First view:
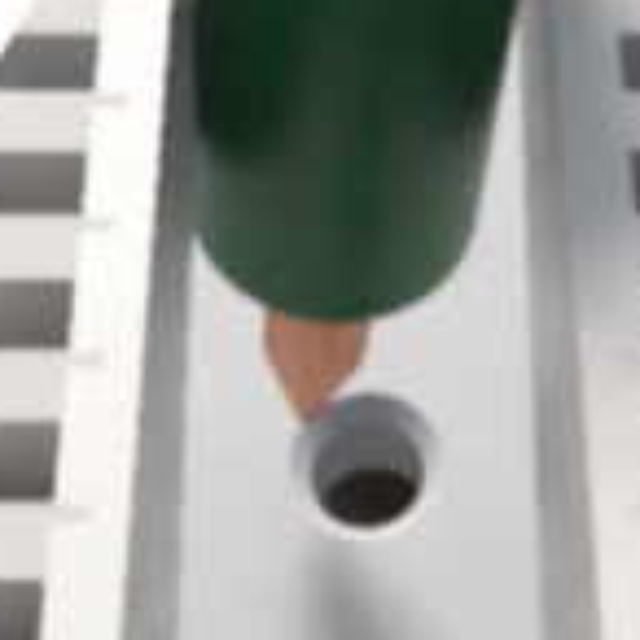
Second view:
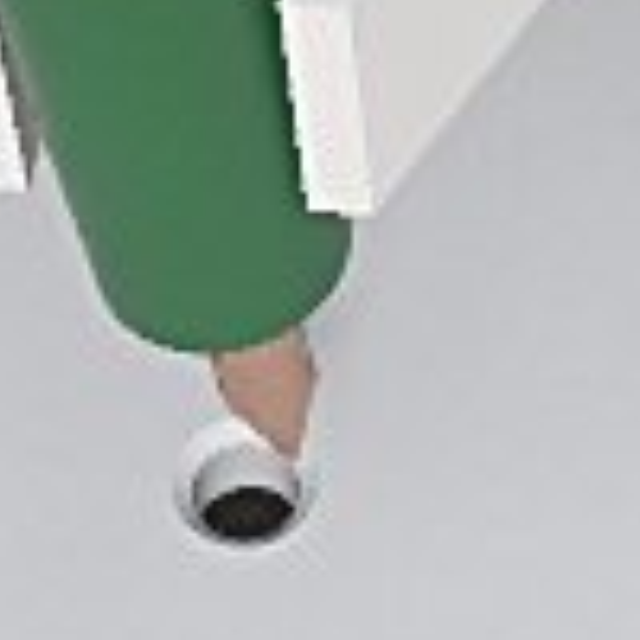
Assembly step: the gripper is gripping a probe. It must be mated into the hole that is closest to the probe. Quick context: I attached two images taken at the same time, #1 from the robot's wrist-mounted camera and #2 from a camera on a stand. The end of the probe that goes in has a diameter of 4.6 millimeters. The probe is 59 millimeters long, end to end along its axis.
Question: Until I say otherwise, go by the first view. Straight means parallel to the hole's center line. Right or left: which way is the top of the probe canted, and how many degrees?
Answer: Right, 7.8 degrees
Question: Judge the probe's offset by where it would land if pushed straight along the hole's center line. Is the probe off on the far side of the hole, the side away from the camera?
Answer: Yes
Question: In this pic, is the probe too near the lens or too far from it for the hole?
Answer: Too far
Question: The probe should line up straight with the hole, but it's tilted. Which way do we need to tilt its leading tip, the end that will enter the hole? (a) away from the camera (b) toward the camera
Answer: b
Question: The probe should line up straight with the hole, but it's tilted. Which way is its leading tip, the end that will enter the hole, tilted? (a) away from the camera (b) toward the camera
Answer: a
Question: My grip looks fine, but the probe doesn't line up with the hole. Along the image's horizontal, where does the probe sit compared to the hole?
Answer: To the left of it.
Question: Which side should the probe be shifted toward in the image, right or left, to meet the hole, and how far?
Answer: Right, 2.5 mm
